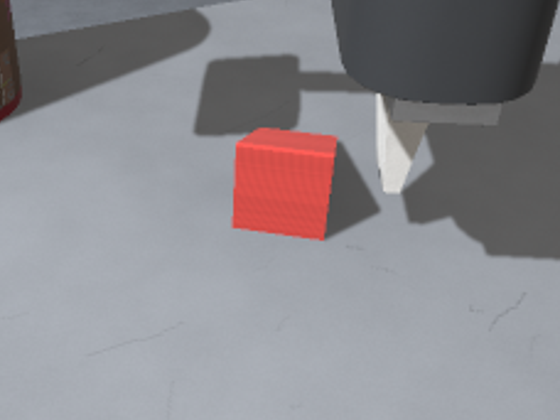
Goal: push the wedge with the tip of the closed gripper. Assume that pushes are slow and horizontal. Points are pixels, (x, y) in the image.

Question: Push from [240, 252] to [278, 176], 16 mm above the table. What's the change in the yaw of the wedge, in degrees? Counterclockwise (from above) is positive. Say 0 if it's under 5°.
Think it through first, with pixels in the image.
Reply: In the image, it goes mostly up.
The center of mass is at [288, 169]. Projected to the push's height, it's at [289, 156].
The push's line passes through the center of mass.
Pushing up, through the center of mass, slides it with almost no turn.
Answer: 0
